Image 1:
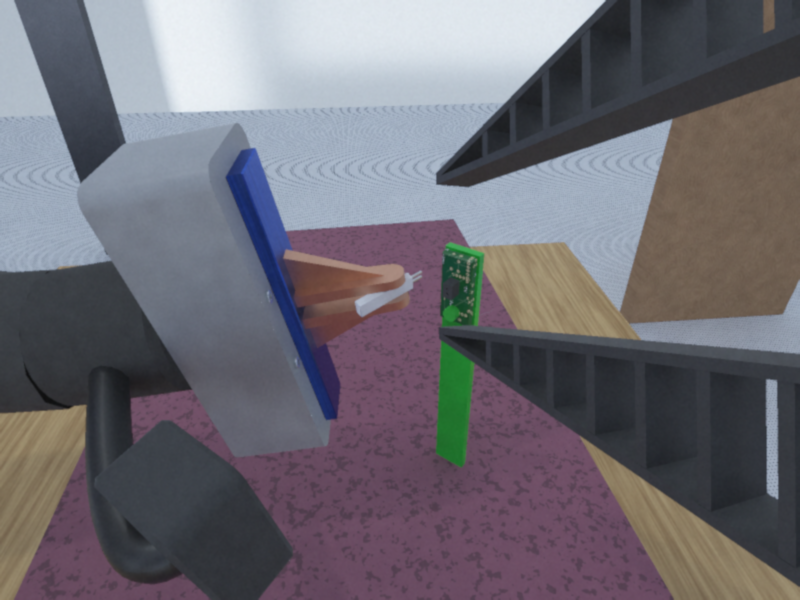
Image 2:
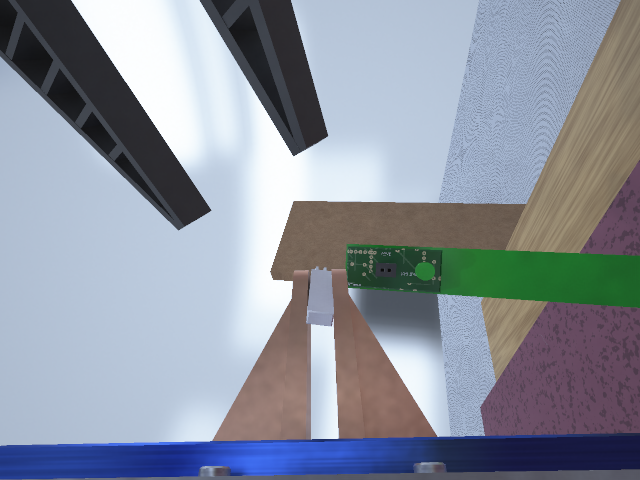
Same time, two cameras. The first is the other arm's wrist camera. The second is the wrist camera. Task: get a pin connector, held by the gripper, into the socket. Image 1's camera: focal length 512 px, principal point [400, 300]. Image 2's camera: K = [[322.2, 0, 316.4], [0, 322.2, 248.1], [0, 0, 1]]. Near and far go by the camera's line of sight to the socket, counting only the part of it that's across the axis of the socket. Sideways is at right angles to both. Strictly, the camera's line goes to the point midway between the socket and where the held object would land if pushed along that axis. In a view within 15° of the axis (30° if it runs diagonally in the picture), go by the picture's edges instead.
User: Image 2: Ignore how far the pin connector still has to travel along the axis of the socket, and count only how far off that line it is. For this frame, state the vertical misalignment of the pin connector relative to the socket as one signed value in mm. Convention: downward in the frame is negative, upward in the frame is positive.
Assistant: +1.9 mm
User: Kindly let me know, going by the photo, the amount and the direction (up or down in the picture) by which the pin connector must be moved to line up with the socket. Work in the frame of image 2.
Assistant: Down, 1.9 mm
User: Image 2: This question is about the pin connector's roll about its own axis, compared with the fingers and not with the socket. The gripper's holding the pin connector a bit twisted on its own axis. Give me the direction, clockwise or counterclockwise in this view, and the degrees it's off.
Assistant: Clockwise, 10°
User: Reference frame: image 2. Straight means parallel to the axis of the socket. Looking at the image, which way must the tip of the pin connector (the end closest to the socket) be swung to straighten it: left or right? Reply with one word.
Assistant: right
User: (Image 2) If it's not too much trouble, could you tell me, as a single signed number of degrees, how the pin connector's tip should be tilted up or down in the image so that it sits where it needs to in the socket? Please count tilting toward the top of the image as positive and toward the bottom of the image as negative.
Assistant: -19°
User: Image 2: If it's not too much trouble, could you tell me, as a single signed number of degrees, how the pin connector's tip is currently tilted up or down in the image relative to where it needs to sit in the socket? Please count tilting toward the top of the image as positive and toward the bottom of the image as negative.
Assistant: +19°
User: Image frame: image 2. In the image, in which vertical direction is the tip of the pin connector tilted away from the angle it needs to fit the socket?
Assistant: Up
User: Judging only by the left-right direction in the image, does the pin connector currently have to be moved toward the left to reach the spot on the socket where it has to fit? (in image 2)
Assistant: No
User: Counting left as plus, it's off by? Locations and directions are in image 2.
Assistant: 20.6 mm
